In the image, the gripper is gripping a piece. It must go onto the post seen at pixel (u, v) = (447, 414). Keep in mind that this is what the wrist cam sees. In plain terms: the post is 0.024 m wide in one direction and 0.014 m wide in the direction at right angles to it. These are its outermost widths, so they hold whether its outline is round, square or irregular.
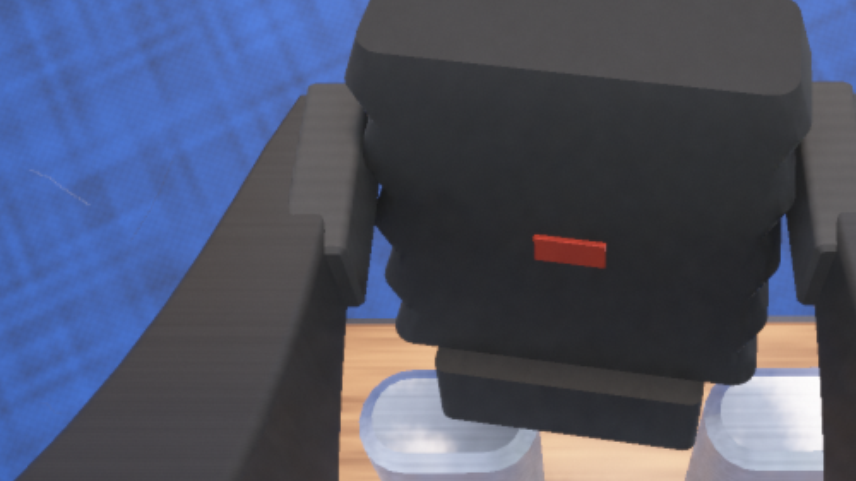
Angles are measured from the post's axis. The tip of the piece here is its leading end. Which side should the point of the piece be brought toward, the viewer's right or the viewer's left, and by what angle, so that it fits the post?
The viewer's right, 2.2°
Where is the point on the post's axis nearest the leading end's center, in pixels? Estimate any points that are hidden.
(437, 382)
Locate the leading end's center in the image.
(578, 360)
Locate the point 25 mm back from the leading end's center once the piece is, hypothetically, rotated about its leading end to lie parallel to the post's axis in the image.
(577, 272)
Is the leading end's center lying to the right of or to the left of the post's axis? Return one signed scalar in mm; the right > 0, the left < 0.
17.6
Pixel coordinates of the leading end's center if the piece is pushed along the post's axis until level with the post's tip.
(578, 394)
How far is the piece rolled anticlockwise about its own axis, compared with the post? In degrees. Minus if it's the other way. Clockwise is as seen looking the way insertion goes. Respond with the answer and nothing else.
-8.6
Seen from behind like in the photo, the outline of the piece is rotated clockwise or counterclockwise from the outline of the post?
clockwise
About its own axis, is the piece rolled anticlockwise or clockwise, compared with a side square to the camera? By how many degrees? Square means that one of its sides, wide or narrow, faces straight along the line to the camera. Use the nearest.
8.0° clockwise
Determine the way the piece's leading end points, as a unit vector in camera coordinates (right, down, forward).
[-0.01, 0.71, 0.71]
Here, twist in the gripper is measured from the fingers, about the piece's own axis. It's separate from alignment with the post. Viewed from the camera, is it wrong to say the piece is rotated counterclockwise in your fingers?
Yes
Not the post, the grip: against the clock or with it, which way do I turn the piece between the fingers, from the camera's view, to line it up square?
against
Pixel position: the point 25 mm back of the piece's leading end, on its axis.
(579, 238)
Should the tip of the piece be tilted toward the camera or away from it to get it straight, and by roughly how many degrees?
Away from the camera, 9.4°
